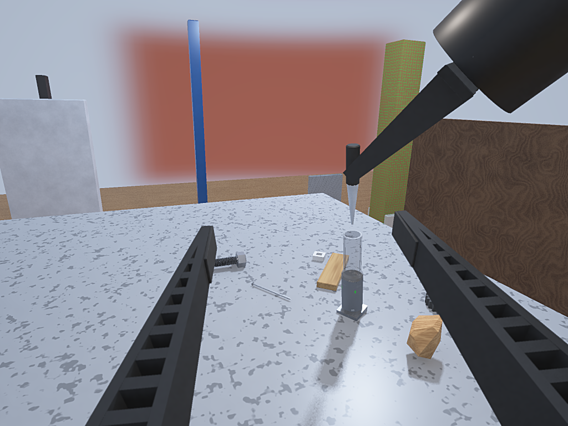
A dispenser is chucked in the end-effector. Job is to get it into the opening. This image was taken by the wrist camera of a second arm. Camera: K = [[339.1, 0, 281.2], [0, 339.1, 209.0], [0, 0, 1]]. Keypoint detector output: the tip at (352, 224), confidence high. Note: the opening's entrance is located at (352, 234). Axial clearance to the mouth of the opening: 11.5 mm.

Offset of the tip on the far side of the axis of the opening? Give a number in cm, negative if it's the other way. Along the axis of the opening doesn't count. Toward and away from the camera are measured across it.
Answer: -0.06
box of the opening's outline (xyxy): [344, 230, 360, 238]
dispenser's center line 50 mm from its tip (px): (352, 175)
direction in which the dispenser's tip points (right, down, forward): [0.08, 0.91, 0.41]
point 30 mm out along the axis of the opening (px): (352, 206)
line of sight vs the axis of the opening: 61.6°
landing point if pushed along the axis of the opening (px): (352, 234)
